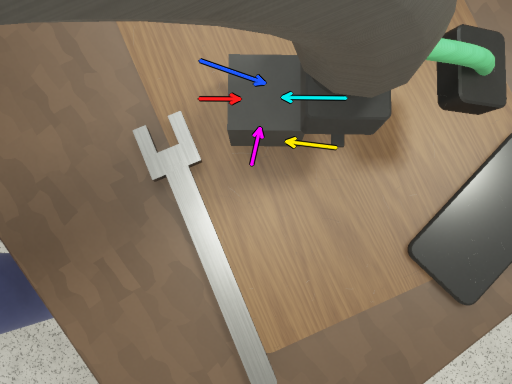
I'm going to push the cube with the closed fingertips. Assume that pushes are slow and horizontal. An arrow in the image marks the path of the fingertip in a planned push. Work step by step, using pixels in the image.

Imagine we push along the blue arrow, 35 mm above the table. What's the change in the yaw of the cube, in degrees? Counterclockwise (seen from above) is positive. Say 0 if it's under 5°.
Center of mass: (266, 103)
Path: (200, 60) to (264, 82)
Looking along the push, its line passes 14 mm left of the center of mass.
Pushing on the left turns it clockwise.
Answer: -22
